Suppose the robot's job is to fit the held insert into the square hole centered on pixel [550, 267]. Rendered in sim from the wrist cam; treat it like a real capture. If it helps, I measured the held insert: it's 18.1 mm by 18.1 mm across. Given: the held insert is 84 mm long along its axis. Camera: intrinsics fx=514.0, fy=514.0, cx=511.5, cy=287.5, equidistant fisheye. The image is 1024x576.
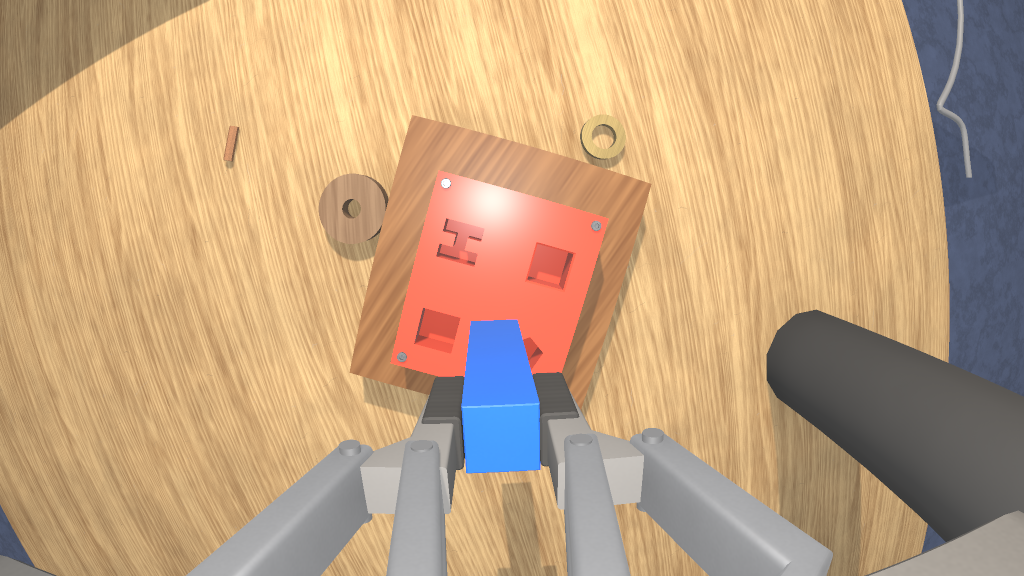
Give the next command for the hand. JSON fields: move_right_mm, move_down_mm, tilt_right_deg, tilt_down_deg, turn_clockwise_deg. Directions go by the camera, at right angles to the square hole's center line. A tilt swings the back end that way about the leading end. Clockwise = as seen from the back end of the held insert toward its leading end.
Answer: {"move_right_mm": 29.6, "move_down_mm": -20.0, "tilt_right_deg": -1, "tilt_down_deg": 0, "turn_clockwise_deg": 17}
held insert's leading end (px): [494, 342]
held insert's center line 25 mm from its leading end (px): [496, 362]
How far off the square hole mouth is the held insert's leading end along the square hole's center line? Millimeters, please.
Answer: Unclear when looking along the axis: probably 57 to 84 mm. A look from the side would settle it.
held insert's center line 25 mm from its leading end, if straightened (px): [495, 362]
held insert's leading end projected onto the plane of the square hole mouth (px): [494, 305]
